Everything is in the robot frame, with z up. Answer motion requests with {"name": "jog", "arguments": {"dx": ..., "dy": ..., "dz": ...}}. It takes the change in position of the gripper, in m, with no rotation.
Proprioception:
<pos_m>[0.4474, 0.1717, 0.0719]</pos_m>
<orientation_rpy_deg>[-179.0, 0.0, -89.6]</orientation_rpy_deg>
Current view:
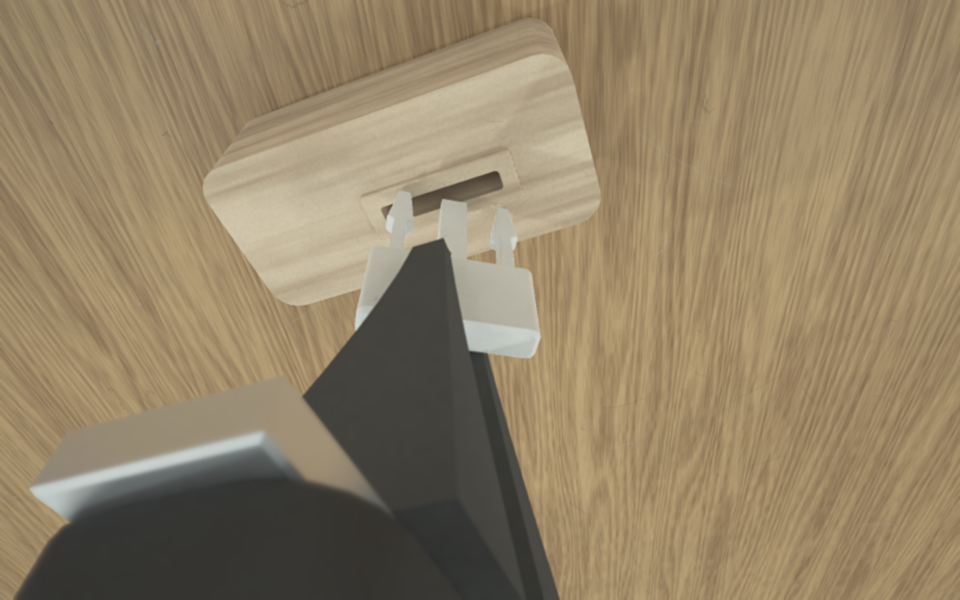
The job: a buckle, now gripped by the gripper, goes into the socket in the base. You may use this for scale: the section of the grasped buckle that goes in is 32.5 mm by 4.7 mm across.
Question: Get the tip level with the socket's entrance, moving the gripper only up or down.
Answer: {"name": "jog", "arguments": {"dx": 0.0000, "dy": 0.0000, "dz": -0.0023}}
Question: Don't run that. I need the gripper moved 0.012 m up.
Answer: {"name": "jog", "arguments": {"dx": 0.0000, "dy": 0.0000, "dz": 0.0120}}
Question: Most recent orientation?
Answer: [-179.0, 0.0, -89.6]
